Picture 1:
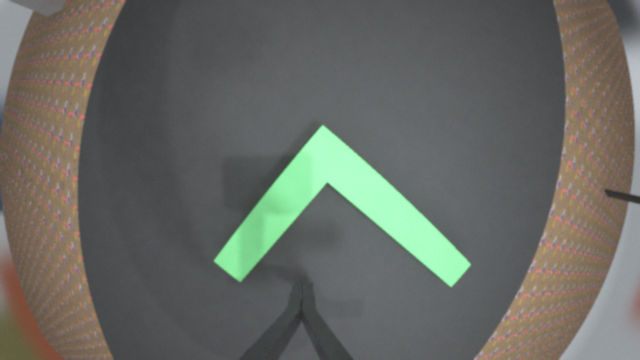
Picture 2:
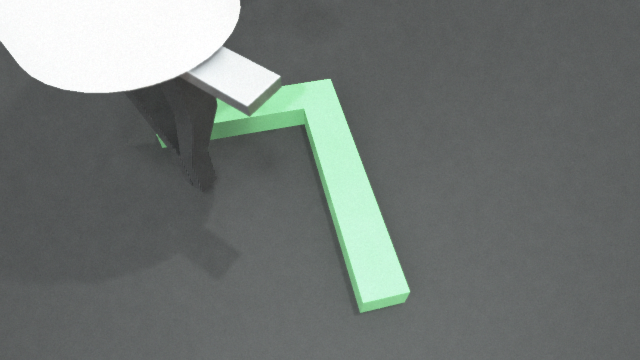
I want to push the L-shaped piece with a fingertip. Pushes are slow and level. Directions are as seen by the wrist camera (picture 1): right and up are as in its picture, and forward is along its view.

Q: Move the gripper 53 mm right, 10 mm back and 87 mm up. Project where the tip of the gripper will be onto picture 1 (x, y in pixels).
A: (384, 166)

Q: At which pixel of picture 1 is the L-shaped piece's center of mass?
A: (350, 220)

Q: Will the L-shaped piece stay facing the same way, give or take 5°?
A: Yes
